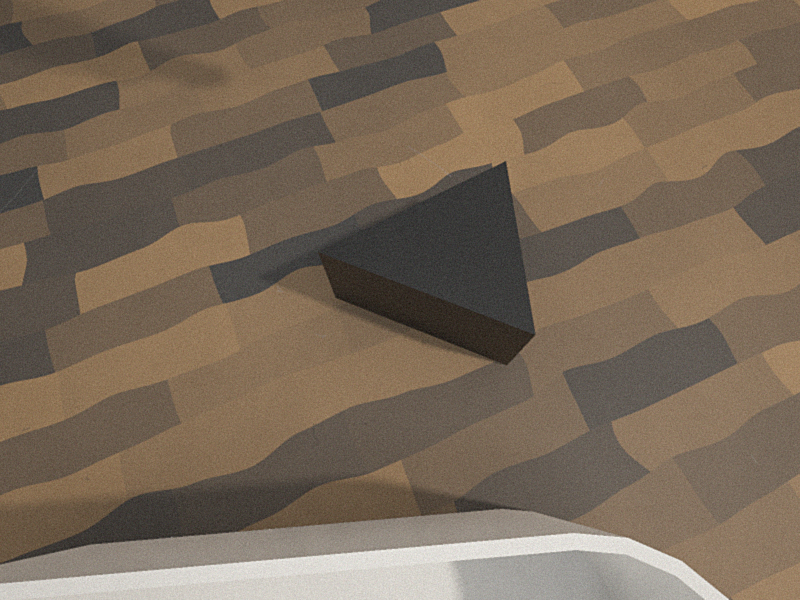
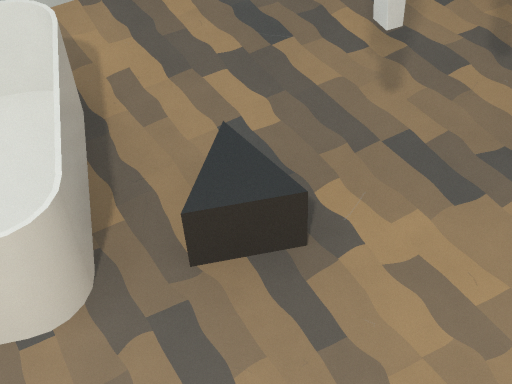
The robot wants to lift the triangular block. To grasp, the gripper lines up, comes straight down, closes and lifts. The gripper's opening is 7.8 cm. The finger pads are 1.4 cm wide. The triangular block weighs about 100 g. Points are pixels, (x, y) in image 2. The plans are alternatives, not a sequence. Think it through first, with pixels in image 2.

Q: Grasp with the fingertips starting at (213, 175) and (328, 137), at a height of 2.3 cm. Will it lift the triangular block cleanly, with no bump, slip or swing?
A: Way in: a finger hits the triangular block at (213, 155).
Answer: No

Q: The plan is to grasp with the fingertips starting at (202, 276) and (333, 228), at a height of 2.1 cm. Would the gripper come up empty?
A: Way in: clear.
Between the pads: nothing. They close 0.4 cm to the side of it.
Answer: Yes

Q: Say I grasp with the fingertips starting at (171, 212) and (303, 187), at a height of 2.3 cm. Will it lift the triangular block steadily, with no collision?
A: Way in: clear.
The fingers overlap it by 2.2 cm from their tips.
Width at the pads: 5.1 cm
Once gripped, the pads press on it about 25° from head-on.
Weight: about 100 g
Center of mass: (239, 200), 0.1 cm horizontally from the middle of where it's gripped
The pads can hold that.
Answer: Yes
